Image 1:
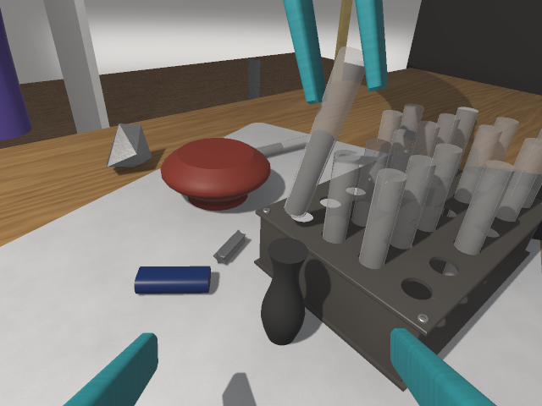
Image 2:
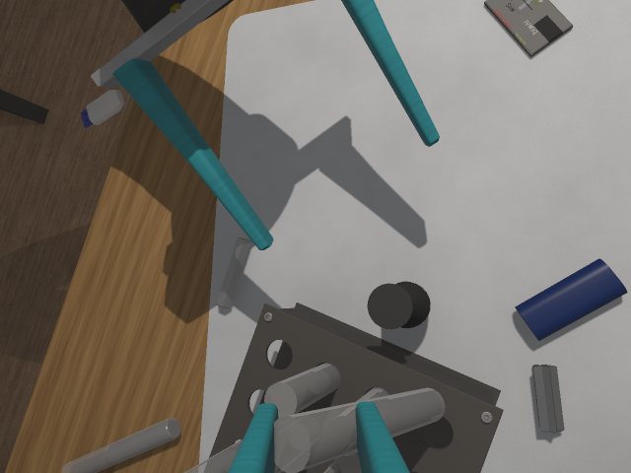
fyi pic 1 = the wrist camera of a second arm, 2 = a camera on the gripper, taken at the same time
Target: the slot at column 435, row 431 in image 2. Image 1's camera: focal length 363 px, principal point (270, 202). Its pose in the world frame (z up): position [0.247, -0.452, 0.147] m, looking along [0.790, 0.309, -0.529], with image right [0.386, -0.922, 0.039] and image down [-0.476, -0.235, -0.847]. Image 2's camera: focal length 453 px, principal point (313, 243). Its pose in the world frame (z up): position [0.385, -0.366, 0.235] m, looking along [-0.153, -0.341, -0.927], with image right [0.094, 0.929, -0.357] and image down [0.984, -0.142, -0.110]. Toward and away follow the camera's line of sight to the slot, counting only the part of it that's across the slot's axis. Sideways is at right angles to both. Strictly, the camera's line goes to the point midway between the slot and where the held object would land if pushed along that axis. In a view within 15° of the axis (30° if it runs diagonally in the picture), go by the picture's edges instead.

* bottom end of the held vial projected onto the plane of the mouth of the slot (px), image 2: (433, 398)
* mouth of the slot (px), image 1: (302, 215)
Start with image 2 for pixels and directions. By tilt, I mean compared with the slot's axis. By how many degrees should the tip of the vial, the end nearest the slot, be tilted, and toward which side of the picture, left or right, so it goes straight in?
15° to the left
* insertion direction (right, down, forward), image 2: [0.36, 0.11, 0.93]
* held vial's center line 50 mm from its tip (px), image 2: (376, 419)
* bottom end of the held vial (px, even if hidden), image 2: (429, 404)
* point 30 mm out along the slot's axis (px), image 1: (306, 175)
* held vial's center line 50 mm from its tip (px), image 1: (319, 145)
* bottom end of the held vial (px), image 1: (294, 210)
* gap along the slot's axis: 12.1 mm
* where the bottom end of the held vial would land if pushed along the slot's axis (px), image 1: (293, 226)
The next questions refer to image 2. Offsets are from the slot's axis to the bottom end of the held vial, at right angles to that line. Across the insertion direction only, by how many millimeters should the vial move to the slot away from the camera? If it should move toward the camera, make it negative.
+13.1 mm
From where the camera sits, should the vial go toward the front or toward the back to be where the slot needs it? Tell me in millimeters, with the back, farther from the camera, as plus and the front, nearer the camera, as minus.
+13.1 mm
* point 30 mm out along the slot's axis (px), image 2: (427, 452)
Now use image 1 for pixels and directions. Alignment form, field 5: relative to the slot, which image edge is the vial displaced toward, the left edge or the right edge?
Left edge
